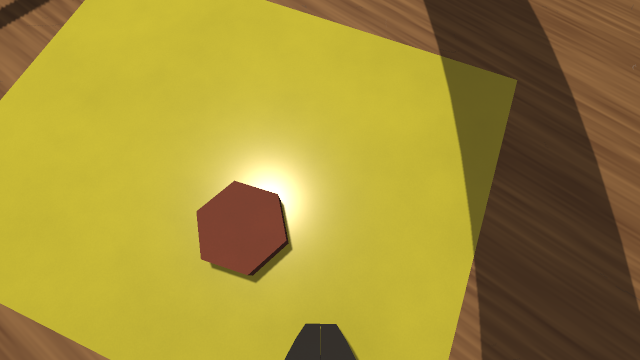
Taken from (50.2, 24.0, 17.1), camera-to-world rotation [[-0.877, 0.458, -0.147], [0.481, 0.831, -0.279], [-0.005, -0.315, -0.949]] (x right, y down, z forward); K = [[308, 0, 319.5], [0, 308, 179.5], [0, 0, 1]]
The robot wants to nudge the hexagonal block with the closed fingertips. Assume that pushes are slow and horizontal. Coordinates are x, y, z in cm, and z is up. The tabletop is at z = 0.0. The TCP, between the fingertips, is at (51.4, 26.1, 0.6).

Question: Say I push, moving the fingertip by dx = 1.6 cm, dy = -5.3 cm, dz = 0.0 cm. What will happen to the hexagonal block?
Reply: It slides, and turns clockwise by about 20° (seen from above).

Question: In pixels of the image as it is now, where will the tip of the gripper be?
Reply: (245, 251)

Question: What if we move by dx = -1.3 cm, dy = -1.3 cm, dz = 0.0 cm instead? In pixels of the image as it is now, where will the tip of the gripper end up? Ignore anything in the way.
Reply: (331, 295)
